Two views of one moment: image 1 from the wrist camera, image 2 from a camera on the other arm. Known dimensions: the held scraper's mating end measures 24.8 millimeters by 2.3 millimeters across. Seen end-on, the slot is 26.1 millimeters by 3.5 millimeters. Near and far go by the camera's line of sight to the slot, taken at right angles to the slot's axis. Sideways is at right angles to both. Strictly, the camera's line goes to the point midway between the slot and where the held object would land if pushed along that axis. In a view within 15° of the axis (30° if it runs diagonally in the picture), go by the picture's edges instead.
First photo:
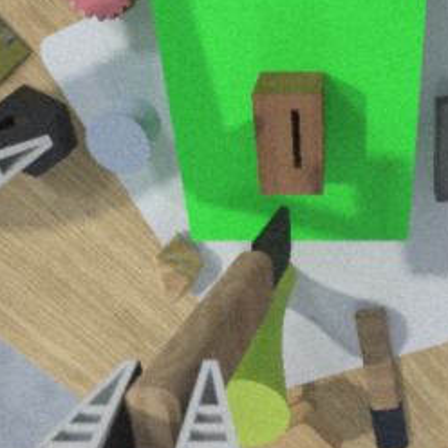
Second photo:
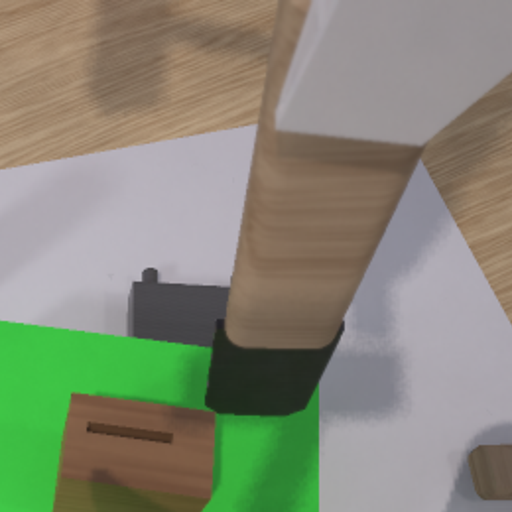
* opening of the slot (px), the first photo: (296, 140)
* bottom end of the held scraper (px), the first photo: (289, 229)
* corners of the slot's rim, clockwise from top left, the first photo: (290, 109), (299, 109), (301, 168), (293, 168)
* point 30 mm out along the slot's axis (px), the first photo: (291, 168)
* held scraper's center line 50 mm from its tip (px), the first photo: (259, 273)
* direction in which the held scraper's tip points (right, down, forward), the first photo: [0.13, -0.44, 0.89]
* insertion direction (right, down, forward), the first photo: [0.00, -0.60, 0.80]
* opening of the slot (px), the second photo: (129, 432)
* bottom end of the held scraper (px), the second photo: (251, 413)
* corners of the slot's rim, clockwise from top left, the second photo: (87, 421), (173, 433), (172, 443), (86, 431)
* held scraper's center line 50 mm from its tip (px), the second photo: (276, 333)
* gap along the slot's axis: 27.4 mm
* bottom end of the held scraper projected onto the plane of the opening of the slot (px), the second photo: (222, 453)
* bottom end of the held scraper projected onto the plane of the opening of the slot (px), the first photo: (293, 200)
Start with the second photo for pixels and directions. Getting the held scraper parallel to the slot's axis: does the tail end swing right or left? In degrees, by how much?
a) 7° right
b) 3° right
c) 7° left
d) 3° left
a
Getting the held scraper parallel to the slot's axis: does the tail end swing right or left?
right
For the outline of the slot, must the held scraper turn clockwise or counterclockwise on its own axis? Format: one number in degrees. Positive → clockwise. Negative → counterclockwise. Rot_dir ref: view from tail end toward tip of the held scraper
1
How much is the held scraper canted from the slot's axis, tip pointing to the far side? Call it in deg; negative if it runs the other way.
11
